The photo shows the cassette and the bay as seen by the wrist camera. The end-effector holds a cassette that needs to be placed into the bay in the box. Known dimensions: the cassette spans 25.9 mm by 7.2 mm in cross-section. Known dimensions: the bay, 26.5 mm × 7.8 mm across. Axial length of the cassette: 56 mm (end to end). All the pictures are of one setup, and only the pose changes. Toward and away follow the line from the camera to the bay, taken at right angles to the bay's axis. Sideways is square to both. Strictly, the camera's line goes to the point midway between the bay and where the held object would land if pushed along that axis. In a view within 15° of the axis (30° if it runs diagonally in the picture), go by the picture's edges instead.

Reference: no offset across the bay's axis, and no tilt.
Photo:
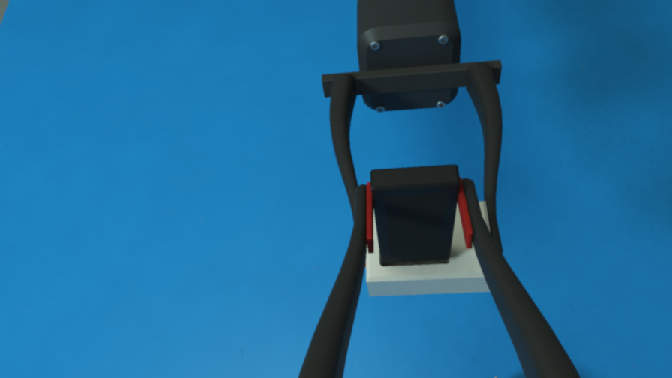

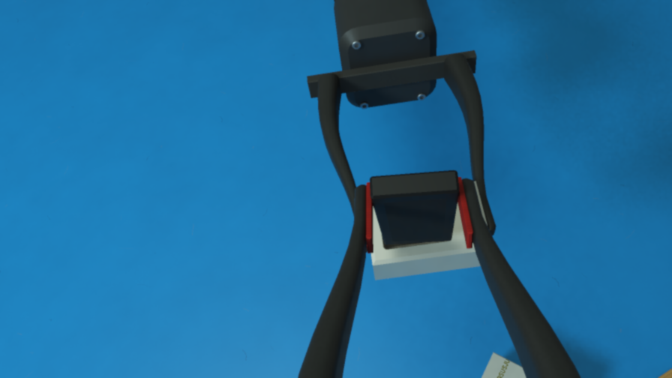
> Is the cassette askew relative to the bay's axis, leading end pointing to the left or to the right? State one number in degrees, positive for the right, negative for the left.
1

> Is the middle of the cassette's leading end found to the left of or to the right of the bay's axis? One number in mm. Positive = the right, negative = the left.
0.8

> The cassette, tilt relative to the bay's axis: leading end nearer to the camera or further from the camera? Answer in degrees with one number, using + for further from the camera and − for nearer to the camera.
10

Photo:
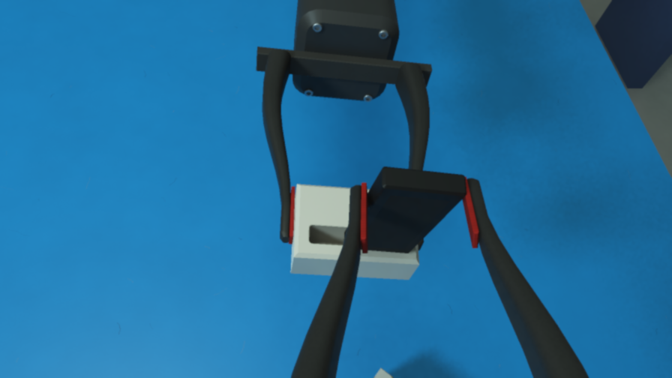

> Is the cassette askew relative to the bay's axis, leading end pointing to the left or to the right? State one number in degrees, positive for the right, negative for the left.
-5

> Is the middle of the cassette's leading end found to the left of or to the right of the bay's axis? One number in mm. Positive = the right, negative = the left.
12.7

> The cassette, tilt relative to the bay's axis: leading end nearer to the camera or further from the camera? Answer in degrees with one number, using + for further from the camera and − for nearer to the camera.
4

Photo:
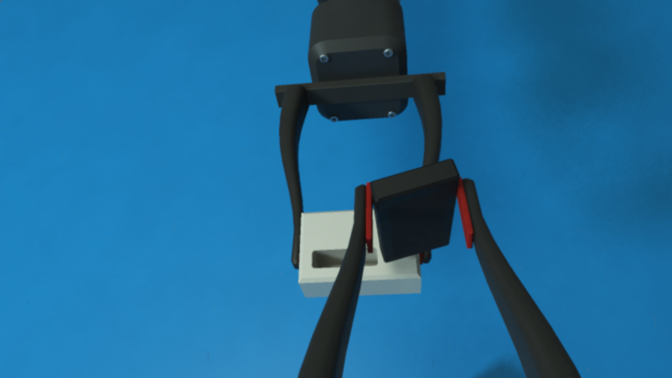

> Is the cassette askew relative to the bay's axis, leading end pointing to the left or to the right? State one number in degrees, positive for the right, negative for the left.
1

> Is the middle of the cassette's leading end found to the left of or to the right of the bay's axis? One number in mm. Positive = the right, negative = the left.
27.6

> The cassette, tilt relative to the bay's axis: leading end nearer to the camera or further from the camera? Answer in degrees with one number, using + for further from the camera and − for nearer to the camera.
5

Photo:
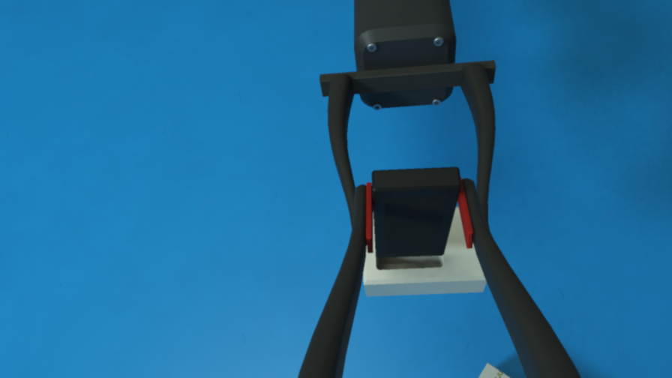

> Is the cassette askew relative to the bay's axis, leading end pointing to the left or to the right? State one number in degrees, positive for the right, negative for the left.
-2

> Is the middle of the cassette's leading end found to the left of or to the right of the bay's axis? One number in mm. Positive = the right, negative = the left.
0.0

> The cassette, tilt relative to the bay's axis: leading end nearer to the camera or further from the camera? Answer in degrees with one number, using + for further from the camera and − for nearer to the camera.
0

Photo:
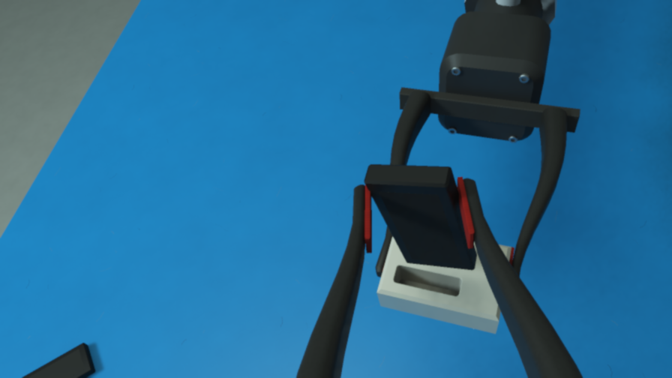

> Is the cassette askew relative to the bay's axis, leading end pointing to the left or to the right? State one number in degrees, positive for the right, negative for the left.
10

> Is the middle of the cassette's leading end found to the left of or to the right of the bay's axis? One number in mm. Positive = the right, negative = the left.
5.6

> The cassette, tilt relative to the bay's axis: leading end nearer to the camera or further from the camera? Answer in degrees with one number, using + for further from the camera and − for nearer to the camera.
-3

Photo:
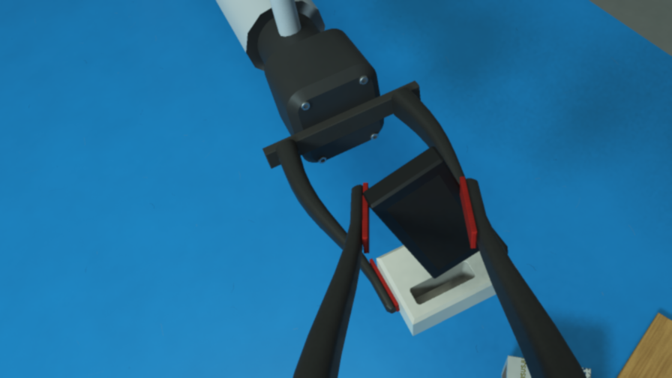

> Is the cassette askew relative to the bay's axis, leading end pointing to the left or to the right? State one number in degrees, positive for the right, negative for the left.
21

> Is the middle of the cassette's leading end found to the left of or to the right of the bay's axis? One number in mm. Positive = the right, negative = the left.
4.9
